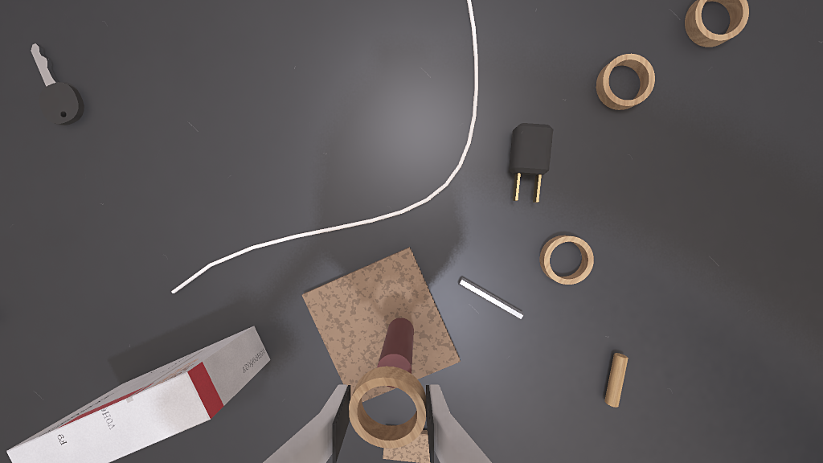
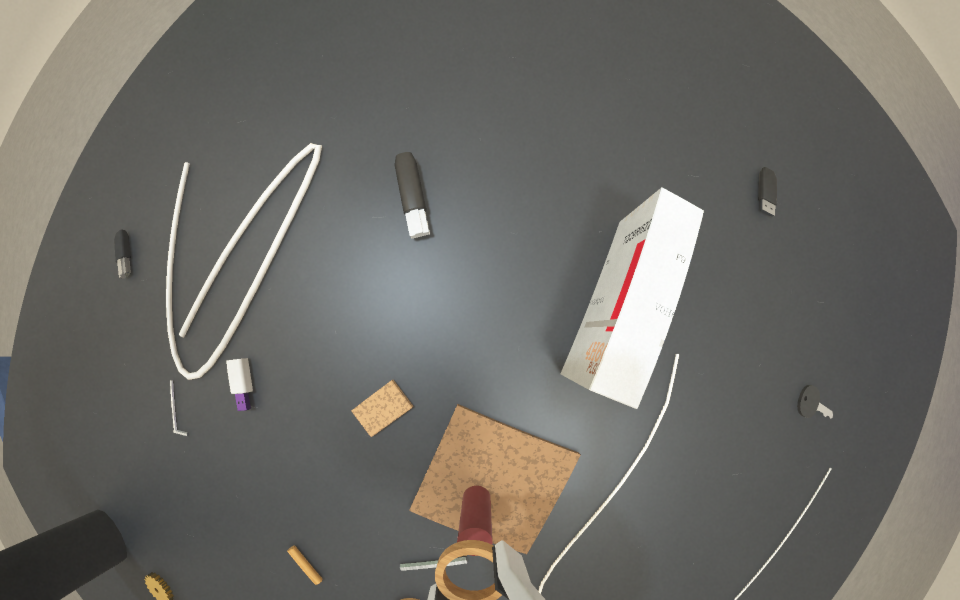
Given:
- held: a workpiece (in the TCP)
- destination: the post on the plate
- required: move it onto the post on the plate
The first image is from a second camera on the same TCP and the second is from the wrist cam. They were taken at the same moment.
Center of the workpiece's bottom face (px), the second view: (472, 569)
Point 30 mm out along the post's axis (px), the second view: (473, 576)
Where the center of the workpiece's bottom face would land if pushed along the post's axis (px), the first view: (394, 371)
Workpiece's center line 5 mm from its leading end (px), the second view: (472, 574)
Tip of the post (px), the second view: (474, 542)
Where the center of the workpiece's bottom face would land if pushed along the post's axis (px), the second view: (474, 541)
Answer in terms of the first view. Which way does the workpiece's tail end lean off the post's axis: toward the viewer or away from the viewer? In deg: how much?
5° away
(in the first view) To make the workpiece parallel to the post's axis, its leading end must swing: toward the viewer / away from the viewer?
Away
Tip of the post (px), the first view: (394, 370)
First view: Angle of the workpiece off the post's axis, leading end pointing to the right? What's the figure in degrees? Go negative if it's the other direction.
2
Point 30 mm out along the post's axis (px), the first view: (388, 407)
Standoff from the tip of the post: 24.3 mm
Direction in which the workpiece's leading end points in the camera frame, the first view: [0.08, -0.15, 0.99]
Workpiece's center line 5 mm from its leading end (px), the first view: (388, 408)
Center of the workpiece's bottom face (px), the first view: (389, 400)
